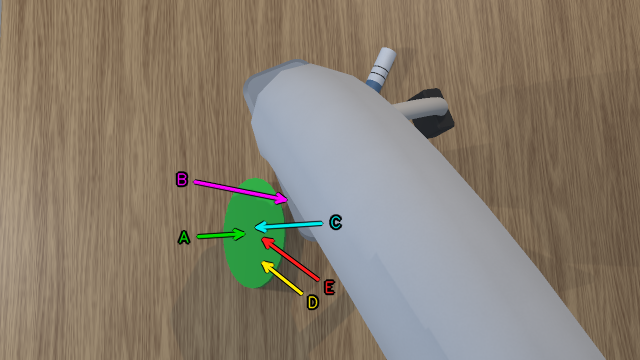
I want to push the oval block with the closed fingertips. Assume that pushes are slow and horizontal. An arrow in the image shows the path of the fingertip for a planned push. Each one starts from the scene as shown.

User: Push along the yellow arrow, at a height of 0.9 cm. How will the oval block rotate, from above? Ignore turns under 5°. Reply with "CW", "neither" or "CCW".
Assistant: CW

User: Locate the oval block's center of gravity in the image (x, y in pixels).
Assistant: (255, 233)

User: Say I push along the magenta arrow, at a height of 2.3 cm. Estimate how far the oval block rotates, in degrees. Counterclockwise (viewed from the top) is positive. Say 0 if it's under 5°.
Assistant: -44
